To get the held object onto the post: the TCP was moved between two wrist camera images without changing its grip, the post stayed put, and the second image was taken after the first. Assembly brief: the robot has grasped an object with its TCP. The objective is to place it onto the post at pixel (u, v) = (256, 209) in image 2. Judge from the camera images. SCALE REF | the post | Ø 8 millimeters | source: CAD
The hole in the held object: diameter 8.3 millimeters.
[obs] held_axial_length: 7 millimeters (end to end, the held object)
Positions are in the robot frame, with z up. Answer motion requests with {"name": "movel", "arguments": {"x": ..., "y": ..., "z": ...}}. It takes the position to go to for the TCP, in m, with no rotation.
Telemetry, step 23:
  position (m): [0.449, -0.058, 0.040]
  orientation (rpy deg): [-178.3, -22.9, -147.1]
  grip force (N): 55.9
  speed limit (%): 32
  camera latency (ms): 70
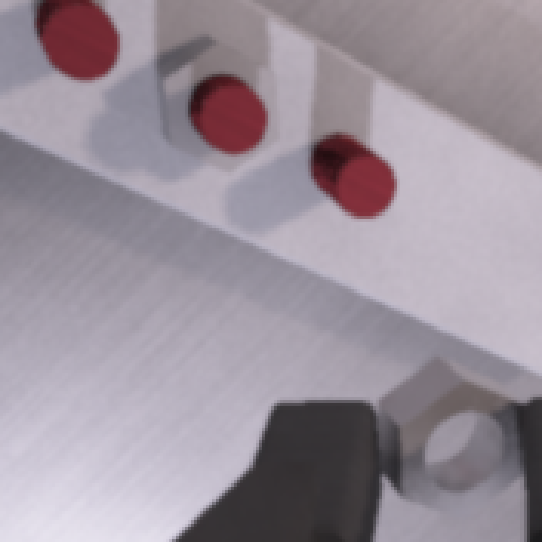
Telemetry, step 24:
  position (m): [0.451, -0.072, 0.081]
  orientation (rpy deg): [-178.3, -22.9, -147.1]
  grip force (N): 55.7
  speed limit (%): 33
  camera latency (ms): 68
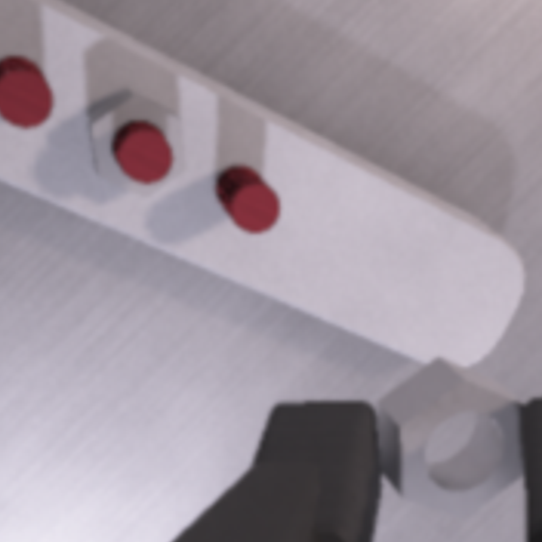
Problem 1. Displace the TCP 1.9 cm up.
{"name": "movel", "arguments": {"x": 0.451, "y": -0.072, "z": 0.100}}
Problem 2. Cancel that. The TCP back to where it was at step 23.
{"name": "movel", "arguments": {"x": 0.449, "y": -0.058, "z": 0.040}}
